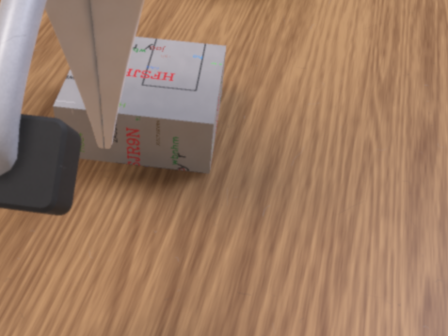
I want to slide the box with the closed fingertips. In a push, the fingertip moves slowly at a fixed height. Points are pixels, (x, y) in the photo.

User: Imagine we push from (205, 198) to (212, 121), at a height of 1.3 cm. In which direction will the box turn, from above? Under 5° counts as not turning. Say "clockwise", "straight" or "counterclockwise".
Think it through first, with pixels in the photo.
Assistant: In the photo, it goes mostly up.
The center of mass is at (145, 99). Projected to the push's height, it's at (145, 108).
The push's line passes right of the center of mass.
Pushing up, right of the center of mass, turns it counterclockwise.
Answer: counterclockwise
